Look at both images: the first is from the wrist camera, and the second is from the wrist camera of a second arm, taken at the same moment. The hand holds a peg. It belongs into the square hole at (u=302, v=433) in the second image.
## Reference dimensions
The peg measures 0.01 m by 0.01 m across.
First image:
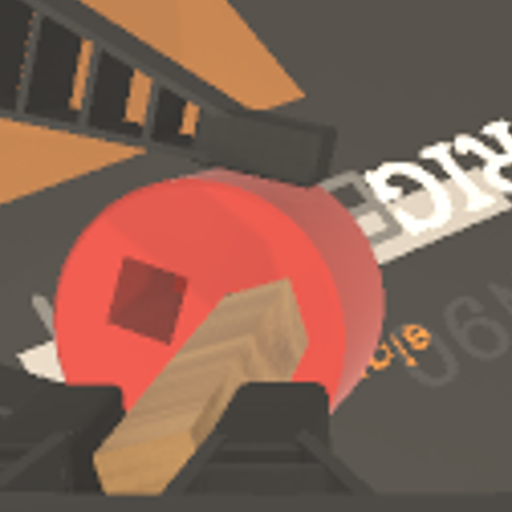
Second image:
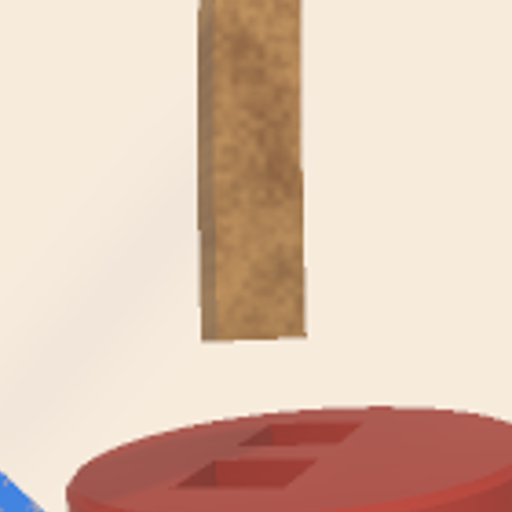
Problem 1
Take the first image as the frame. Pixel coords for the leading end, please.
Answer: (266, 318)
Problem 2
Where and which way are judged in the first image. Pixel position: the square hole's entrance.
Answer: (249, 337)
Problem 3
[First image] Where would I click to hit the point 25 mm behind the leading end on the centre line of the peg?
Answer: (239, 360)
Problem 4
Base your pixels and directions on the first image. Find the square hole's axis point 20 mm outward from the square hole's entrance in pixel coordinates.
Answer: (210, 364)
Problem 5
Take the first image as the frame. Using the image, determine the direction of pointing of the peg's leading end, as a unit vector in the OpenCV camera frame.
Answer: [0.02, -0.17, 0.98]
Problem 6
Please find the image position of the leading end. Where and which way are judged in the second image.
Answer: (252, 340)
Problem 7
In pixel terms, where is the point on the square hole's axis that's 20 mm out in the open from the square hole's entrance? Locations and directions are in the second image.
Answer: (288, 250)
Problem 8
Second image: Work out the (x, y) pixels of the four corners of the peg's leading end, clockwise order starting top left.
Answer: (201, 342), (284, 338), (306, 338), (217, 341)
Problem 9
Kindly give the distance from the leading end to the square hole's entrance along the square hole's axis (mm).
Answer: 10.0
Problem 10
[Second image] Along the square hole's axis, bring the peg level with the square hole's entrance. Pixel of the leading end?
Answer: (259, 427)
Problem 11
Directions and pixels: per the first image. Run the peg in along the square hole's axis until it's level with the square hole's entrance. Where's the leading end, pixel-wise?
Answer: (283, 307)
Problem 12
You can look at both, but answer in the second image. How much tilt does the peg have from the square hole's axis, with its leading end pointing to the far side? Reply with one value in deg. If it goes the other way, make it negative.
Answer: -7
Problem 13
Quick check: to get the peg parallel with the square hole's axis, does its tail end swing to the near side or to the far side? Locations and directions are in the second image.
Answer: Near side
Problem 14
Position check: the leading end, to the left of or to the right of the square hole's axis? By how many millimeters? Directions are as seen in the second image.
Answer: 4.7 mm left
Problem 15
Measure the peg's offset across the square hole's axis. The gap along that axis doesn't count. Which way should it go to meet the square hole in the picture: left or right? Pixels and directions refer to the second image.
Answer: Right
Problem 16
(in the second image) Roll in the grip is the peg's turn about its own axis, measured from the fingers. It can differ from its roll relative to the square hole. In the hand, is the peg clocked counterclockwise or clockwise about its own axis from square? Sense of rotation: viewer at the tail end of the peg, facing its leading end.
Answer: Counterclockwise
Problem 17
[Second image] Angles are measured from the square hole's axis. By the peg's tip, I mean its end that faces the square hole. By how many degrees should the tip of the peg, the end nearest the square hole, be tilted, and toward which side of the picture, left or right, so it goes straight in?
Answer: 3° to the right
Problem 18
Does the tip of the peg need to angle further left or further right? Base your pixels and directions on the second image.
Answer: Further right
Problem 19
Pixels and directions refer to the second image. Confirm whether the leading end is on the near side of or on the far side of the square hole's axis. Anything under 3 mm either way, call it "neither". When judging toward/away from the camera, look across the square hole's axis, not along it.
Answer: Far side
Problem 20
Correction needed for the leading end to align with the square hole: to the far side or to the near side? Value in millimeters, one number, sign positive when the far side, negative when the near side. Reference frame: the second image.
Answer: -5.8
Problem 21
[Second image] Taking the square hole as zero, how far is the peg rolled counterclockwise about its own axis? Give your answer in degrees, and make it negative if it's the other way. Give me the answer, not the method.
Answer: +33
